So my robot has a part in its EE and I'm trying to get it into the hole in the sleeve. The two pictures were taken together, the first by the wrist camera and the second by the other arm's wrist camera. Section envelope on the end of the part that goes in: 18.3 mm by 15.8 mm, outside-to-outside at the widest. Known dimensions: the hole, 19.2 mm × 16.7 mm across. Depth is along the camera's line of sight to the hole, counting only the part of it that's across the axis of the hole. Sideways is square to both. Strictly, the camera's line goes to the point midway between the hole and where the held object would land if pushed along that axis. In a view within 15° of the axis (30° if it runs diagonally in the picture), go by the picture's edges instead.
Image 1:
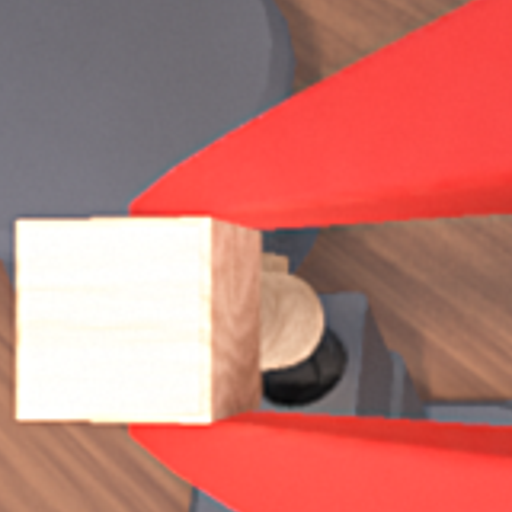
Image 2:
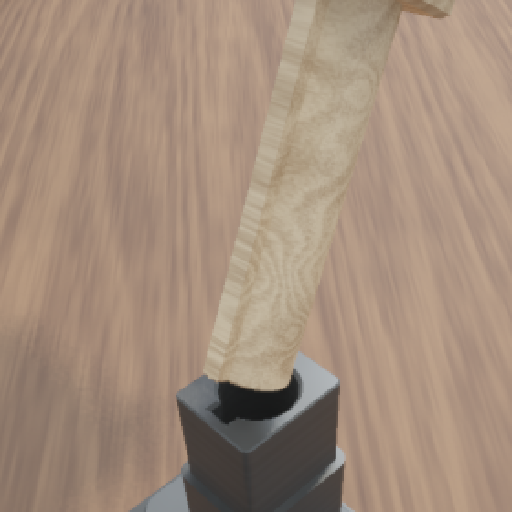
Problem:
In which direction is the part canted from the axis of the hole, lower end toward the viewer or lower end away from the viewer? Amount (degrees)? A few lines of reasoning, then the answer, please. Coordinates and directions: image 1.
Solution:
Lower end at (277, 319)
50 mm back along its center line: (207, 319)
If it were straight, that would be at (189, 150)
The difference has a component of 130.7 px toward the viewer
At about 5.71 px/mm, that's 130.7 / 5.71 = 22.9 mm
Its upper end leans asin(22.9 / 50) = 27° that way, so its lower end points away from the viewer
Final answer: 27° away
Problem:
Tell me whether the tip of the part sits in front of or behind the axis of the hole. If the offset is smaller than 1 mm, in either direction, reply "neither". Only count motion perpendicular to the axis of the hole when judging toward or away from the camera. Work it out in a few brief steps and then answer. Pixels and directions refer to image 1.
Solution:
Image 1: lower end at (277, 319), hole at (296, 361)
Image 2: lower end at (248, 373), hole at (258, 387)
Let g be the gap along the axis, d the offset away from image 1's camera, and s the offset to the right in image 1
s ≈ 0.3 mm
In image 1 it looks 7.7 mm out along the axis: 0.52 g + 0.86 d = 7.7
In image 2 it looks 2.7 mm out along the axis: 0.69 g - 0.69 d + 0.24 s = 2.7
Solving: g = 8.0 mm, d = 4.1 mm
Final answer: Behind
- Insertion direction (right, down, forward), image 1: [0.31, 0.48, 0.82]
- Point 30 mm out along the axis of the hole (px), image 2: (250, 268)
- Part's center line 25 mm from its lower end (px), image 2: (283, 247)
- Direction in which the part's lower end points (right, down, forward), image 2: [-0.27, 0.87, 0.41]
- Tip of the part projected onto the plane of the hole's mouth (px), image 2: (250, 401)
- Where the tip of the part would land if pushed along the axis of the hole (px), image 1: (288, 342)
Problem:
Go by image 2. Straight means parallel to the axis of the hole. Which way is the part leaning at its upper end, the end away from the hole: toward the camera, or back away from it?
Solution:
Back away from it
